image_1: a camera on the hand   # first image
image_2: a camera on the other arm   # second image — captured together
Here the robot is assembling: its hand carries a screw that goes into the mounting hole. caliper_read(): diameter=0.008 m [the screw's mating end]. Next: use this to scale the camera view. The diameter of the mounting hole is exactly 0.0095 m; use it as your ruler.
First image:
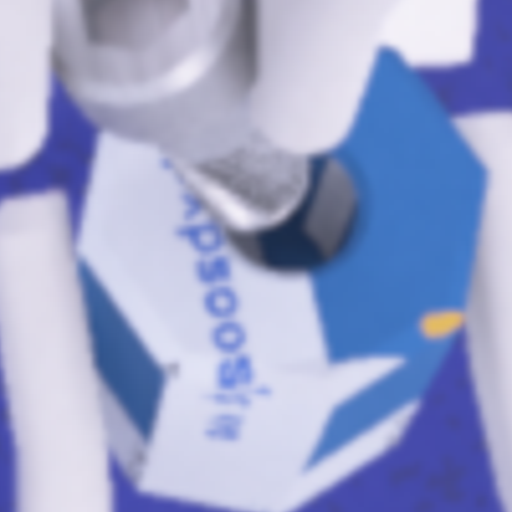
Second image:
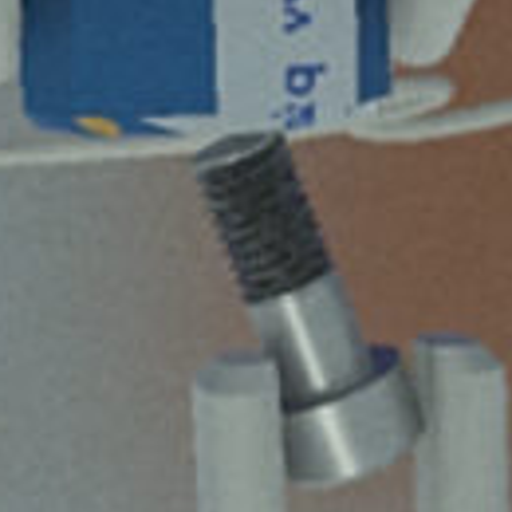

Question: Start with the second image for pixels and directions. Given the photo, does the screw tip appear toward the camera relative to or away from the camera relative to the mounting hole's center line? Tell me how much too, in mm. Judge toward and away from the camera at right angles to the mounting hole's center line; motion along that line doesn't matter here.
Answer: Away, 1.8 mm

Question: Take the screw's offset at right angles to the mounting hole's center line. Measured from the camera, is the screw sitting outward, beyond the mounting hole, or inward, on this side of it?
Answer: Outward

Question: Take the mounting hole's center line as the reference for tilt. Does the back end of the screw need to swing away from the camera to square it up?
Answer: No

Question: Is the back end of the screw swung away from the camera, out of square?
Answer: Yes

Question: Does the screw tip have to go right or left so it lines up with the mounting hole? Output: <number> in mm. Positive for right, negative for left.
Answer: -2.2

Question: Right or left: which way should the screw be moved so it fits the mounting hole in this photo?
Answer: left

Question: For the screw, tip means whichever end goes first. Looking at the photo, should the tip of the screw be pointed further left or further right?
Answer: It should be pointed further right.

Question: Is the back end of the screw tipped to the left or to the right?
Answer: right

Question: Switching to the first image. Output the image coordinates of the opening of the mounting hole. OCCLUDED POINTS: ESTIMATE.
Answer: (289,202)

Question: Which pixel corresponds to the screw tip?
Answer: (252,176)

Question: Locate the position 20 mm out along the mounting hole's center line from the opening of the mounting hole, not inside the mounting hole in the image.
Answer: (330,79)

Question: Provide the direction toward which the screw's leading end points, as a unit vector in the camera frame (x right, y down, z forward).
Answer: [0.36, 0.21, 0.91]

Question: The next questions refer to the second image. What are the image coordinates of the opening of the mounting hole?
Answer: (205,121)

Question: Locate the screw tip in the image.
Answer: (234,142)

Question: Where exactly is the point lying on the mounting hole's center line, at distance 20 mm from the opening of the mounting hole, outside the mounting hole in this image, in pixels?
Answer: (212,375)

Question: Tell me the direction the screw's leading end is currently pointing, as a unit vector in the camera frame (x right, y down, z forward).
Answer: [-0.38, -0.89, -0.26]

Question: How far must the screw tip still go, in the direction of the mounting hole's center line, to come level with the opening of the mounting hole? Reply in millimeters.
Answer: 1.8 mm

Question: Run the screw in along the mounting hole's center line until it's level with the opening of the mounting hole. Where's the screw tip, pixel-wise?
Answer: (233,119)

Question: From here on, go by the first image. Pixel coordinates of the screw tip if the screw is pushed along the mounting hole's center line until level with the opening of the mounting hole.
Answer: (249,186)

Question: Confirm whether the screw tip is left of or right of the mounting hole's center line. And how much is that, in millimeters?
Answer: Left, 2.8 mm
